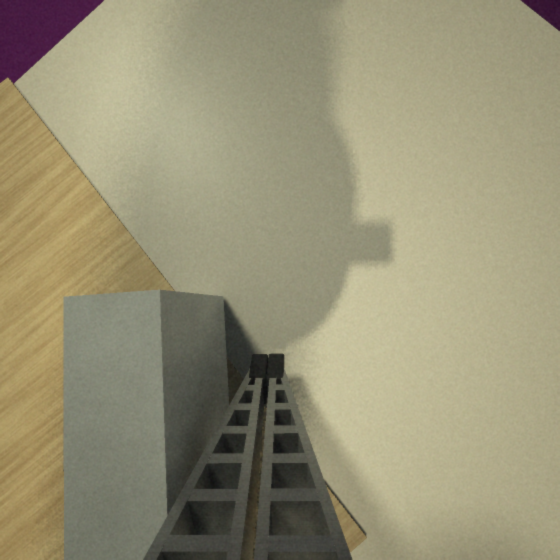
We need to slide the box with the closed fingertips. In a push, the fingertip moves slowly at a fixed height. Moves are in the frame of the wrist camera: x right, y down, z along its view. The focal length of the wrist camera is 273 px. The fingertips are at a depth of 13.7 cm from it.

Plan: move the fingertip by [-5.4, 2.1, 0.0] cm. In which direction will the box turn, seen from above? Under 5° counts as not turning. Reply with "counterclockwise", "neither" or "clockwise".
clockwise
